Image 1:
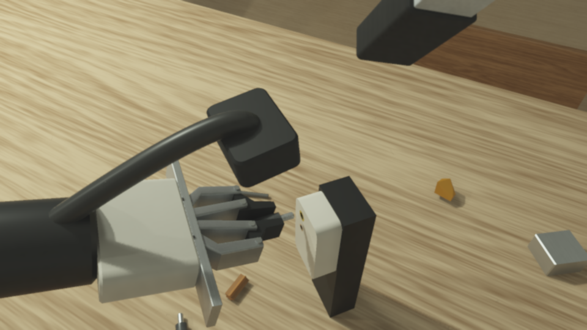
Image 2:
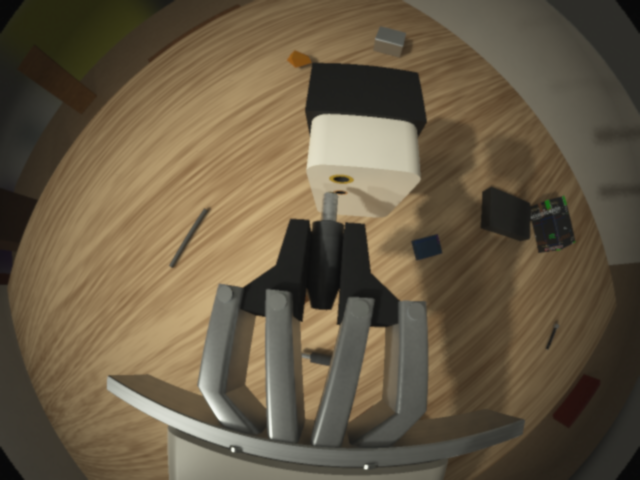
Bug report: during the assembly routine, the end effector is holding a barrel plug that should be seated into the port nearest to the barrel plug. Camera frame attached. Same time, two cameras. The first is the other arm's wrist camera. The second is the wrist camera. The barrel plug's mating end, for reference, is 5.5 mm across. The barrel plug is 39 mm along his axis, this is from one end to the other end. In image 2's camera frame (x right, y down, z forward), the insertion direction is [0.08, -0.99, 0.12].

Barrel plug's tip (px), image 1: [293, 214]
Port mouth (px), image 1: [301, 215]
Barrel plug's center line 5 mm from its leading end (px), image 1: [287, 216]
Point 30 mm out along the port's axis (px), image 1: [264, 227]
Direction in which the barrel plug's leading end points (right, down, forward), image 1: [0.93, -0.25, 0.28]
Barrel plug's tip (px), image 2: [330, 193]
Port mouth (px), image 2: [341, 179]
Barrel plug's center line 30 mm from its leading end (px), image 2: [323, 280]
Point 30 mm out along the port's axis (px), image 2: [335, 264]
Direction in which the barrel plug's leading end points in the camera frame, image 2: [0.08, -0.99, 0.14]
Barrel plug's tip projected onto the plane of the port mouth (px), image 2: [331, 178]
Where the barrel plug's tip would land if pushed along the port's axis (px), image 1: [300, 212]

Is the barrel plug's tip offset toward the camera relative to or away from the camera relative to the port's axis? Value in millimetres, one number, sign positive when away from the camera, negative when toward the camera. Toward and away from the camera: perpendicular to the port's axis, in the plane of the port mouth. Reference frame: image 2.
0
